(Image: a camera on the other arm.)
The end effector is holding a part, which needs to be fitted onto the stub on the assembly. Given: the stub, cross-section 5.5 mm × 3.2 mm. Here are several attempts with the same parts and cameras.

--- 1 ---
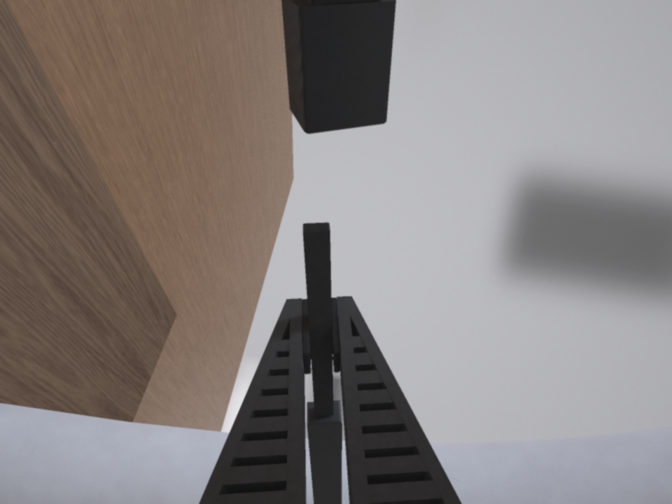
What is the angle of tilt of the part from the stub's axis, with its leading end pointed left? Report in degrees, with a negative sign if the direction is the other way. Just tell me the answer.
0

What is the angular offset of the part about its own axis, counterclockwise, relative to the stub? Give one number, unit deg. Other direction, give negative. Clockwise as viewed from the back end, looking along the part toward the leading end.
14

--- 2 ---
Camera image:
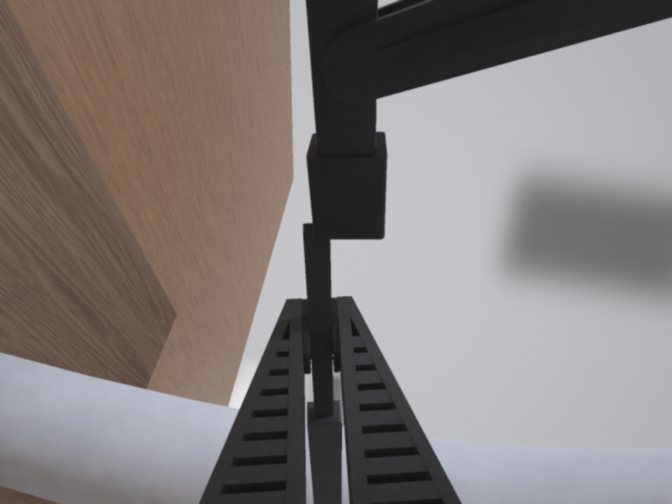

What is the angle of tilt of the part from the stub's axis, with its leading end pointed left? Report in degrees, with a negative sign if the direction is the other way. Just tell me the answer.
-2

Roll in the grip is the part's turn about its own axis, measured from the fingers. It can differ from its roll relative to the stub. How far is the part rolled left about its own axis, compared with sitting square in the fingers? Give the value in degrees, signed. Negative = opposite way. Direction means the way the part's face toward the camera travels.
0

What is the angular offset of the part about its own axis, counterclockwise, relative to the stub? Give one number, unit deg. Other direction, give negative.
-7

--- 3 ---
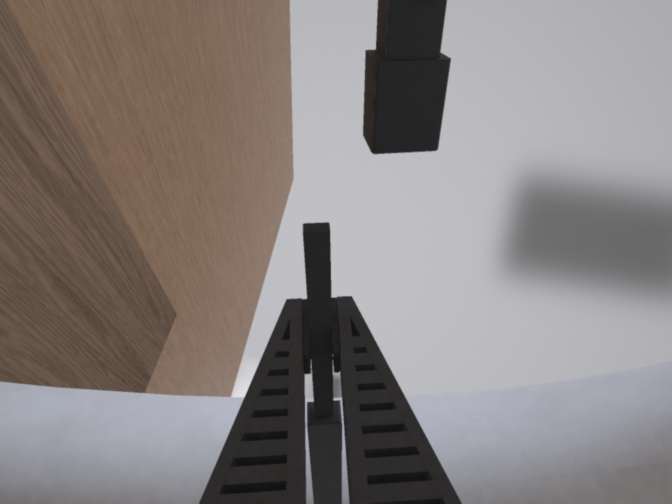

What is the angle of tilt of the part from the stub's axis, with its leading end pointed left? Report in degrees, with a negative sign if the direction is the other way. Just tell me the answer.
0

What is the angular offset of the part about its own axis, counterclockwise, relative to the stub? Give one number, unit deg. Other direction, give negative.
3

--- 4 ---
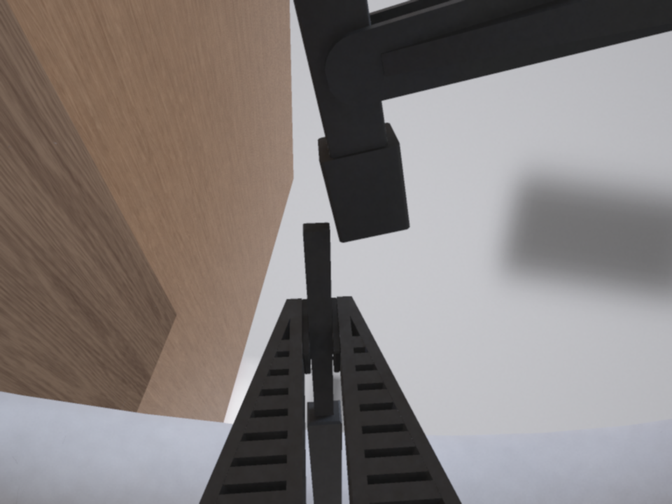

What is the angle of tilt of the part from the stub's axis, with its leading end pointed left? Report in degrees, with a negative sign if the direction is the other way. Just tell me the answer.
-11

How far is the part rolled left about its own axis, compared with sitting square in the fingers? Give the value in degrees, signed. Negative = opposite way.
0

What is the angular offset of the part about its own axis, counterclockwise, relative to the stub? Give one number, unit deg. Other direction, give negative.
0

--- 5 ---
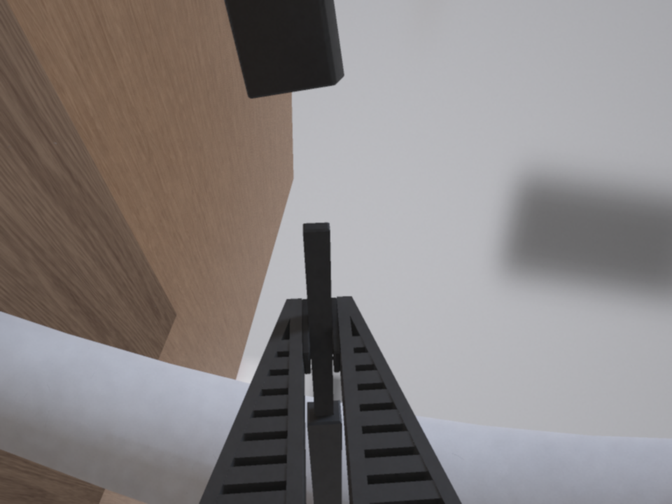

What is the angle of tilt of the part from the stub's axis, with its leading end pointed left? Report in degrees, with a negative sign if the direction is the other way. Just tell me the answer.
-8

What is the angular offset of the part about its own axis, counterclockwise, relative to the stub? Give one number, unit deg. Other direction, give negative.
-10

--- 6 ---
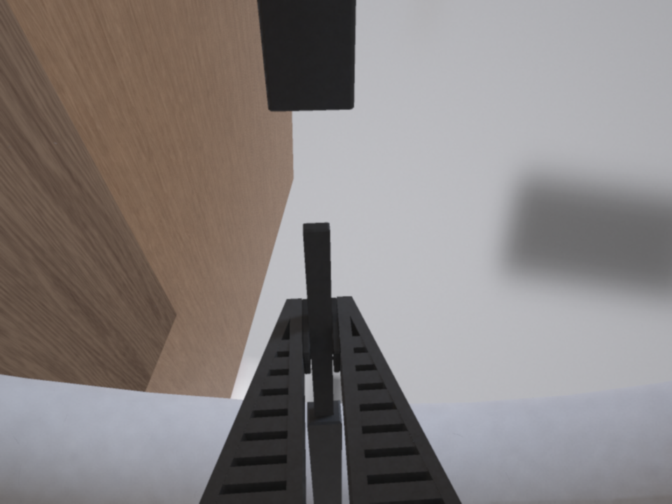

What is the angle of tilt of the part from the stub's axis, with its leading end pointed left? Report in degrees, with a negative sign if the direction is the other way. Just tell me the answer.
0

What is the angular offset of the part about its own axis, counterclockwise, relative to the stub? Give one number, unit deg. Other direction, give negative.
0

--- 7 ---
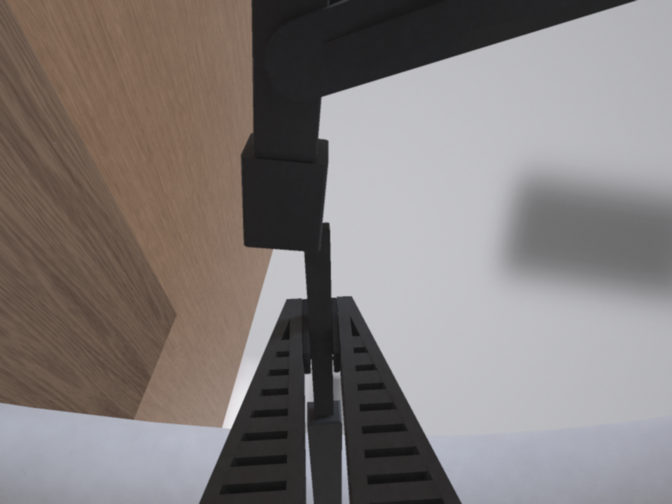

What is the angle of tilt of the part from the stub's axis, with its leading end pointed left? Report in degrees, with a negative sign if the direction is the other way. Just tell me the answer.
6

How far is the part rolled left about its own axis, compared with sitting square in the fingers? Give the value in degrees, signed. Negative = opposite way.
3

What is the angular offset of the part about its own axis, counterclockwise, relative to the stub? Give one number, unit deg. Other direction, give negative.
-3

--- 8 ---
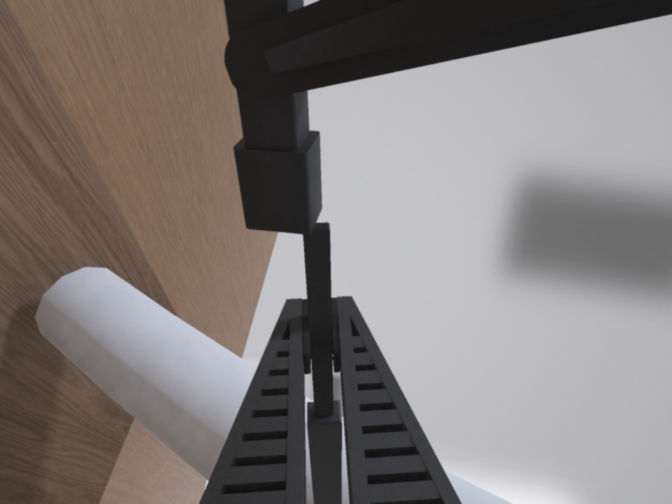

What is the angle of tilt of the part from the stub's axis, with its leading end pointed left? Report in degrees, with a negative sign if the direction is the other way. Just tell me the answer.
0

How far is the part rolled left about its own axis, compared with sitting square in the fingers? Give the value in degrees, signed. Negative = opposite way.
-14

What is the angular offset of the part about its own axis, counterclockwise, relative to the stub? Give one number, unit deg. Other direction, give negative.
-14
